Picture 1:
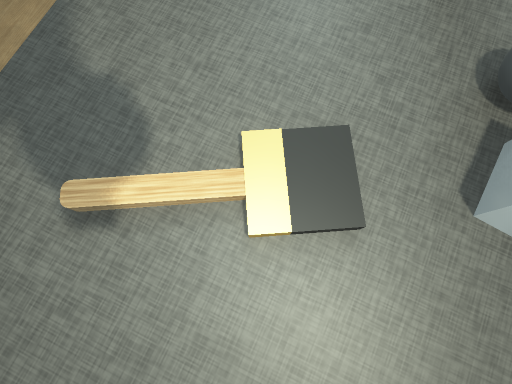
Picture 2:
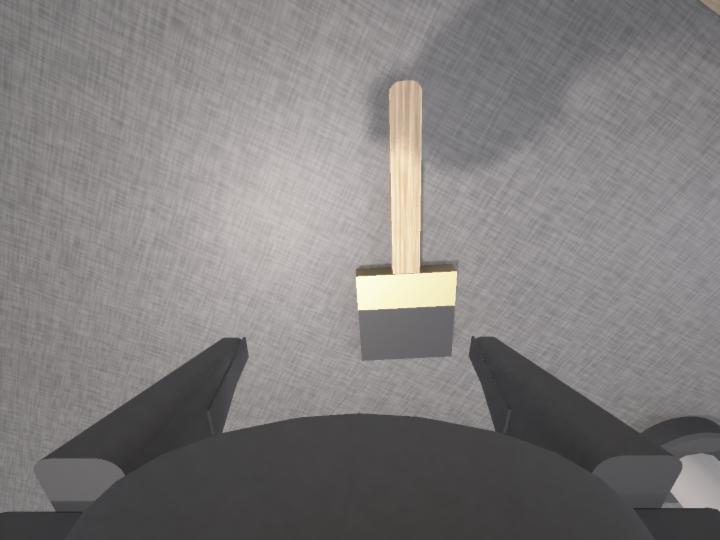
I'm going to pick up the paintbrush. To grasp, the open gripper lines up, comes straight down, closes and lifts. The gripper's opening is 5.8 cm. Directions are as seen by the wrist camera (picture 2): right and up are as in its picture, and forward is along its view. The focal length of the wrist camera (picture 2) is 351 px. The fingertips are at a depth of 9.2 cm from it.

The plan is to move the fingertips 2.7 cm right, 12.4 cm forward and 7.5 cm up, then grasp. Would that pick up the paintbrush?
Yes.

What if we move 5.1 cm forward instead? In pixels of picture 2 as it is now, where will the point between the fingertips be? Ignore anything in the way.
(359, 319)

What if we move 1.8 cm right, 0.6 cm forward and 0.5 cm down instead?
(424, 357)

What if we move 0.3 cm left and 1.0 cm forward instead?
(348, 338)

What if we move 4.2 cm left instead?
(199, 346)

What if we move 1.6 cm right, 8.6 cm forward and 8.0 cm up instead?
(390, 151)

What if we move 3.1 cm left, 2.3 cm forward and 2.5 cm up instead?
(262, 253)

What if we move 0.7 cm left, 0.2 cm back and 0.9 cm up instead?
(333, 311)

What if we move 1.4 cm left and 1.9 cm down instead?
(304, 420)
